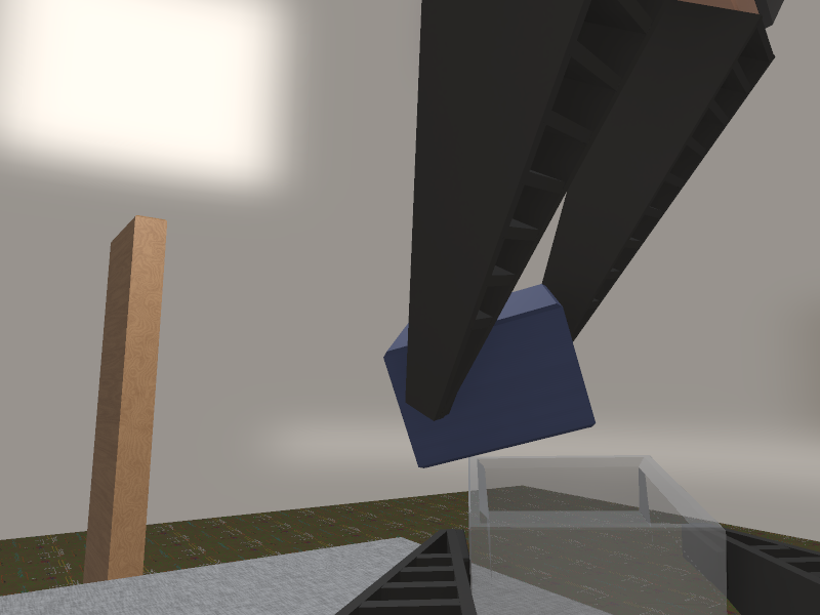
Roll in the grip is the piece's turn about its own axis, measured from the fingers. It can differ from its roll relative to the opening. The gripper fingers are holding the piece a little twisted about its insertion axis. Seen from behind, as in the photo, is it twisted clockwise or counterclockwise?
Counterclockwise

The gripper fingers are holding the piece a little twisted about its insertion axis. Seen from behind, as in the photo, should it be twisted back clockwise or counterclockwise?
Clockwise

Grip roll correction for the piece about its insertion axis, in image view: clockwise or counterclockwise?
clockwise

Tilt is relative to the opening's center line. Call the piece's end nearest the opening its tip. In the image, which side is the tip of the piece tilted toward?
Right

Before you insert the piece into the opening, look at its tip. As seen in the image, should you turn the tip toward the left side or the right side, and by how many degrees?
The left side, 14 degrees

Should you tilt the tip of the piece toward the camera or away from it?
toward

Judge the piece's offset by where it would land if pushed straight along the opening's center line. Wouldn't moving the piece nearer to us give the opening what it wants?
Yes

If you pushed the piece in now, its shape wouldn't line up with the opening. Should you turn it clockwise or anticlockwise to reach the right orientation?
Turn it anticlockwise.

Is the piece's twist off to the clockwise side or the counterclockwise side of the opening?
clockwise

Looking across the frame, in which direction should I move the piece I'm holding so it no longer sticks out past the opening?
To the right.

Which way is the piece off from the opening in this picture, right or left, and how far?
Left, 16 mm

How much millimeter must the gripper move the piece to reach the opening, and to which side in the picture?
16 mm to the right
